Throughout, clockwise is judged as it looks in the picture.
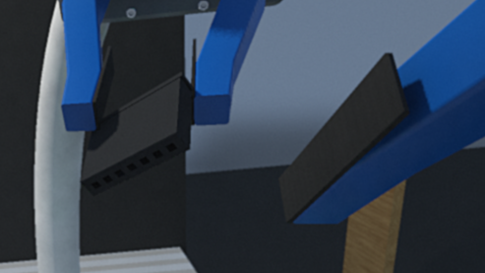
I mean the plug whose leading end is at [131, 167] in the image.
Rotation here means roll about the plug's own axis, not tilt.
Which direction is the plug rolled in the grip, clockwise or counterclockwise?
counterclockwise
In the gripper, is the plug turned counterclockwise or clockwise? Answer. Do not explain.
counterclockwise
